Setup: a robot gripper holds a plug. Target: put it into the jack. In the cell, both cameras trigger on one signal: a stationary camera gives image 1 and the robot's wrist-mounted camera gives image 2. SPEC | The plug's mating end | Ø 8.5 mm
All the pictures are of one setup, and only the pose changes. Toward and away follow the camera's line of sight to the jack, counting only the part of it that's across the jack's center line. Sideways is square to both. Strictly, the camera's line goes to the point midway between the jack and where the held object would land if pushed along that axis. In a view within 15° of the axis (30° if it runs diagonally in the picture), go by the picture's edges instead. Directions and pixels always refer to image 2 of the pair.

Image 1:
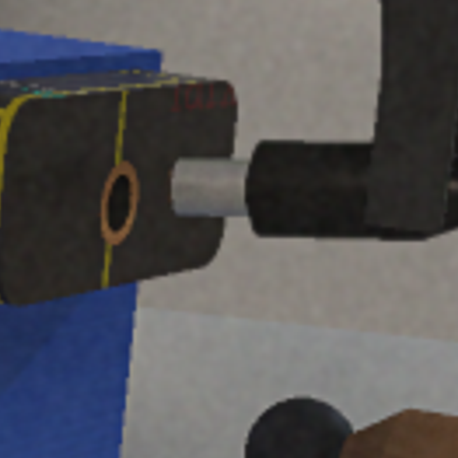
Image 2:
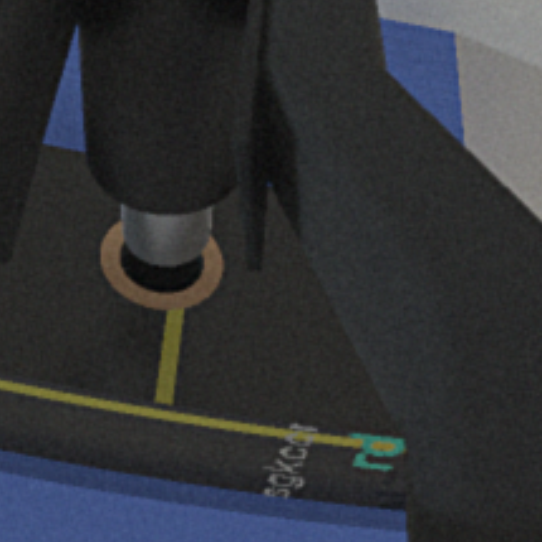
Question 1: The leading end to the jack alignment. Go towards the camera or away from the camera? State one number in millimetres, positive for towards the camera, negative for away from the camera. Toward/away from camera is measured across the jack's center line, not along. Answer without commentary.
-3.7
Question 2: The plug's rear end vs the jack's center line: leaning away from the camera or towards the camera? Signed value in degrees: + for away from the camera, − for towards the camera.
-7
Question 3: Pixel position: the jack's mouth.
(161, 259)
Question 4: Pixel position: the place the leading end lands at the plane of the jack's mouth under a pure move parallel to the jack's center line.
(156, 287)

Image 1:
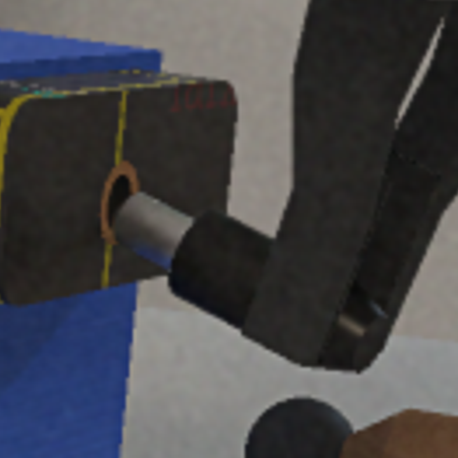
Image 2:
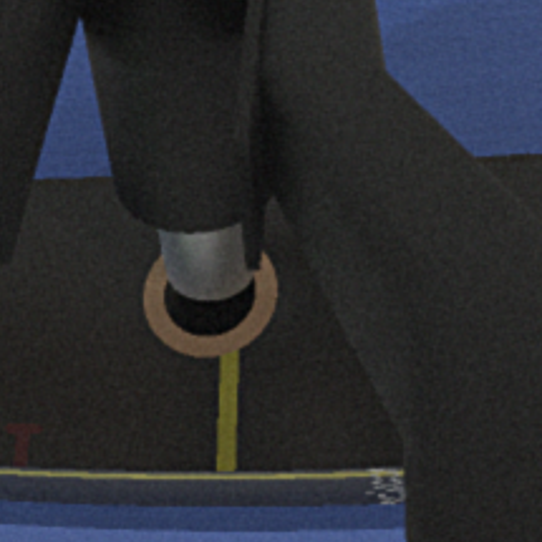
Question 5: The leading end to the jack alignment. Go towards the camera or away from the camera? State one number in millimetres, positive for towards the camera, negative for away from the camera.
1.1
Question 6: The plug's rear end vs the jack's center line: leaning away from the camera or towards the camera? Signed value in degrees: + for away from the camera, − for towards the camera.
11
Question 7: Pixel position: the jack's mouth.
(209, 292)
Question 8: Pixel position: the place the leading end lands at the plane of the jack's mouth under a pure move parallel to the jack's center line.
(214, 278)

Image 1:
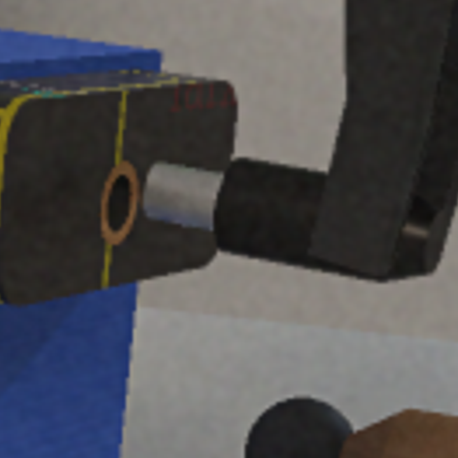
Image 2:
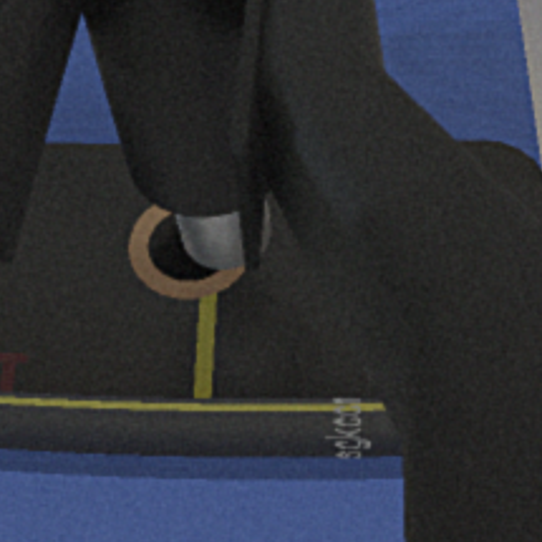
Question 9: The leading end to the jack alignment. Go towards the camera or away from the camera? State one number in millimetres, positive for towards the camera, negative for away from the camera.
-4.4
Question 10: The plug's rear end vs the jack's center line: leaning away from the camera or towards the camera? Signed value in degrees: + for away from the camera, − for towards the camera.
2
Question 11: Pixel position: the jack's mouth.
(190, 244)
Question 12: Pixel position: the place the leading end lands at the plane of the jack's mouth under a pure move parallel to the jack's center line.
(234, 273)

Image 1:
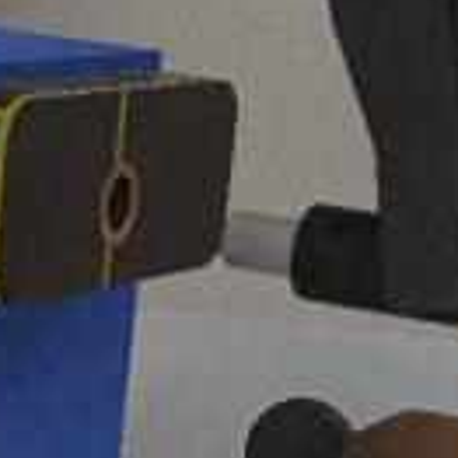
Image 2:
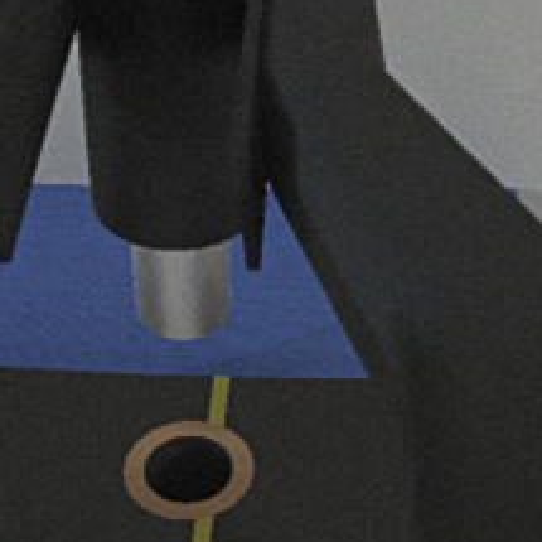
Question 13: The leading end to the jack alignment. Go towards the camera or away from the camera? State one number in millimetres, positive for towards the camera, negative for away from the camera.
2.1
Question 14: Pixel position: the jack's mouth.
(188, 468)
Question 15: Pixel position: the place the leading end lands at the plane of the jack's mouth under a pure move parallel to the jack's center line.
(203, 451)
